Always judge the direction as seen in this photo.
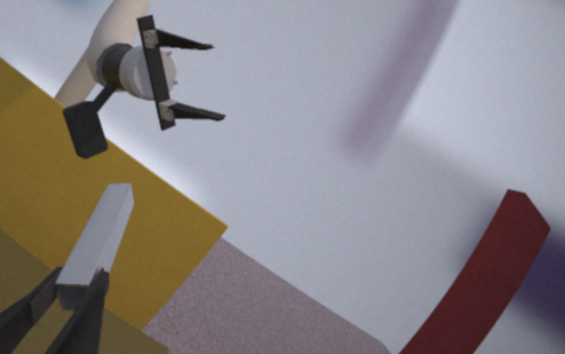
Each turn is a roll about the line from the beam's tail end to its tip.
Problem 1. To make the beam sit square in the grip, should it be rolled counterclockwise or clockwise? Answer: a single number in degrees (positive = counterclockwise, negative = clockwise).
-5
